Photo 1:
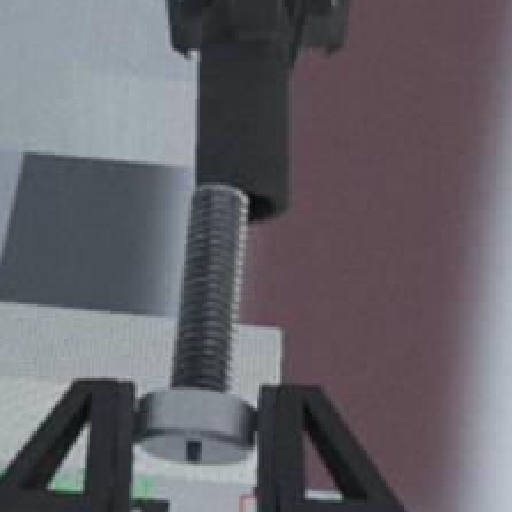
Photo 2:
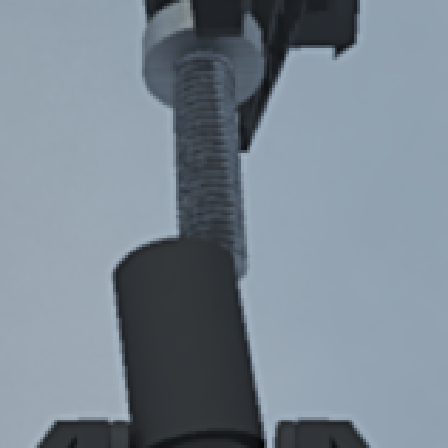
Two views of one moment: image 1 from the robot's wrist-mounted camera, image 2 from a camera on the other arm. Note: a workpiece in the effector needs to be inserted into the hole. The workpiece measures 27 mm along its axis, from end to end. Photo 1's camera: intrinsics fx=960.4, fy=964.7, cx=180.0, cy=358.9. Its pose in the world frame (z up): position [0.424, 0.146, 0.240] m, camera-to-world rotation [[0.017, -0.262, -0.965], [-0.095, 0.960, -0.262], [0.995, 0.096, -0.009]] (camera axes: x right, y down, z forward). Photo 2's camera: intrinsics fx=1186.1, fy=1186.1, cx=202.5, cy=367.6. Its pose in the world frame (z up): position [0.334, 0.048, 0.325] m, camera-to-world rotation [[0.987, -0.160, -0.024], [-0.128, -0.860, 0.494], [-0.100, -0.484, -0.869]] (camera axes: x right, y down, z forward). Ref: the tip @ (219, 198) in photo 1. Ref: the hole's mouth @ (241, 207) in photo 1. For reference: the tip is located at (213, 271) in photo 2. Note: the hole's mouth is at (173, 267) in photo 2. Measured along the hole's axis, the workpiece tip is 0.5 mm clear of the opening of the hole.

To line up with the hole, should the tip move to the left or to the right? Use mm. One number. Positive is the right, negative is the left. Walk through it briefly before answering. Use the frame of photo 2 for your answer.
Tip at (213, 271), hole at (173, 267)
Gap along the axis ≈ 0.5 mm
Pushed straight in, it lands at (214, 276)
Its miss has a component of 38.8 px to the right
Scale that way ≈ 12.05 px/mm
Offset = 38.8 / 12.05 = 3.2 mm
Final answer: -3.2
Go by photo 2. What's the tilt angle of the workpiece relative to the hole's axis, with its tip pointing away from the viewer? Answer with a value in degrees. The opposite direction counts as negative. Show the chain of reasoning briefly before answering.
Tip at (213, 271)
20 mm back along its center line: (204, 93)
If it were straight, that would be at (183, 84)
The difference has a component of 10.7 px away from the viewer
At about 7.01 px/mm, that's 10.7 / 7.01 = 1.5 mm
Its back end leans asin(1.5 / 20) = 4° that way, so its tip points toward the viewer
Final answer: -4
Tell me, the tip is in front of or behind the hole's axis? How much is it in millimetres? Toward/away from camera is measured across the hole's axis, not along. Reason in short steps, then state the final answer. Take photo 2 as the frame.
Photo 2: tip at (213, 271), hole at (173, 267)
Photo 1: tip at (219, 198), hole at (241, 207)
Let g be the gap along the axis, d the offset away from photo 2's camera, and s the offset to the right in photo 2
s ≈ 3.2 mm
In photo 2 it looks -0.8 mm out along the axis: 0.86 g - 0.51 d + 0.01 s = -0.8
In photo 1 it looks -2.3 mm across the axis (right is positive): -1.0 d + 0.05 s = -2.3
Solving: g = 0.5 mm, d = 2.5 mm
Final answer: 2.5 mm behind
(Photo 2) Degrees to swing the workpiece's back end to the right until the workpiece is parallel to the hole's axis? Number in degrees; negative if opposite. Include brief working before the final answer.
Tip at (213, 271)
20 mm back along its center line: (204, 93)
If it were straight, that would be at (183, 84)
The difference has a component of 19.5 px to the right
At about 10.87 px/mm, that's 19.5 / 10.87 = 1.8 mm
Its back end leans asin(1.8 / 20) = 5° that way, so its tip points to the left
Final answer: -5
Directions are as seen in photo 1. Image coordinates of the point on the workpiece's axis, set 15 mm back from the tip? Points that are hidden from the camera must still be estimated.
(205, 333)
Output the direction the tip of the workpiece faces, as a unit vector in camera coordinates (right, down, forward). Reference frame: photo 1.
[0.10, -0.93, 0.35]
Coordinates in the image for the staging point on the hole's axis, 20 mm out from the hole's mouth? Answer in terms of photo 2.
(145, 76)
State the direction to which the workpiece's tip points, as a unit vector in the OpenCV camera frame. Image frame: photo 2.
[0.04, 0.87, -0.50]
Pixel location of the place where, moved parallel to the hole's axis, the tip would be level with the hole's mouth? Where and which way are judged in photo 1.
(219, 193)
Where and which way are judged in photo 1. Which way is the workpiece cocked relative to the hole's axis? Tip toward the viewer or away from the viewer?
Away
